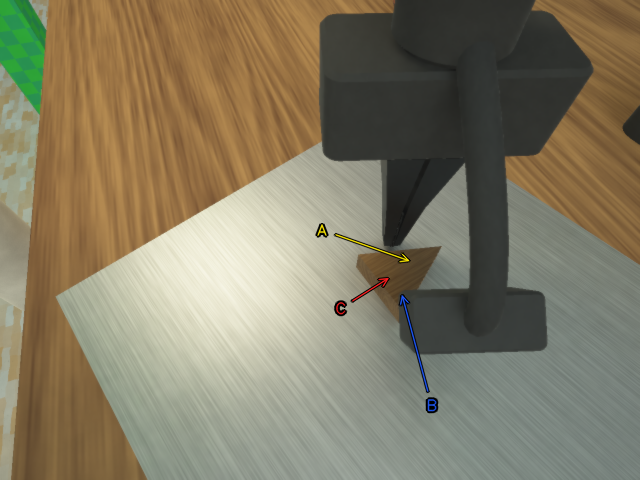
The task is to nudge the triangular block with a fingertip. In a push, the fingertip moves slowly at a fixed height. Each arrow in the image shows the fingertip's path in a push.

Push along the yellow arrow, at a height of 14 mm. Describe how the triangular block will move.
It slides, and turns clockwise by about 5° (seen from above).
